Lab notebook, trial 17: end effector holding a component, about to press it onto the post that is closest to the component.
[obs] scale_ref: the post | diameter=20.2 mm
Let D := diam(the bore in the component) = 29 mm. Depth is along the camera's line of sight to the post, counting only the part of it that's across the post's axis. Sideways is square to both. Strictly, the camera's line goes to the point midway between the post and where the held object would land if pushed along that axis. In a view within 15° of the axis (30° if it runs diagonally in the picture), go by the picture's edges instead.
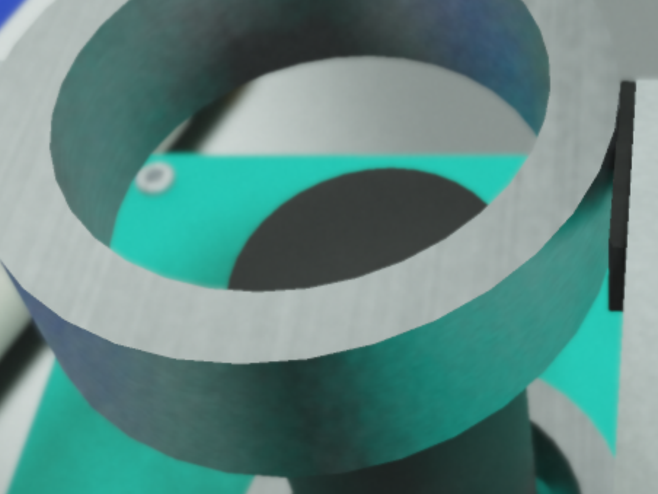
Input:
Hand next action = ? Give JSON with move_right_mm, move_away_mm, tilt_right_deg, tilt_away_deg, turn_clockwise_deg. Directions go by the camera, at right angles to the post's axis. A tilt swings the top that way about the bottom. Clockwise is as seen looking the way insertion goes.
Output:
{"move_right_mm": 1.2, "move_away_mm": -0.6, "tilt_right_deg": 0, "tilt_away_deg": 0, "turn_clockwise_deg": 0}
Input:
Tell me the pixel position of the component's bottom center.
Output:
(338, 213)
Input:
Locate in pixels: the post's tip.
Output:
(372, 278)
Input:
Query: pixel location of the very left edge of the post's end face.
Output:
(226, 319)
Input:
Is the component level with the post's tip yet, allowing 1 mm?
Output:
No
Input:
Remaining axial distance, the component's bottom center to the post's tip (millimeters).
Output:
7.4 mm
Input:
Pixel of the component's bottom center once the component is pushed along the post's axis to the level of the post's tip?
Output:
(354, 276)
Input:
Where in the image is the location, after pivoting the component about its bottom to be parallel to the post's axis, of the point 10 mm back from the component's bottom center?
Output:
(313, 114)
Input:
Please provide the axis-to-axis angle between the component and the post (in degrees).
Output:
0
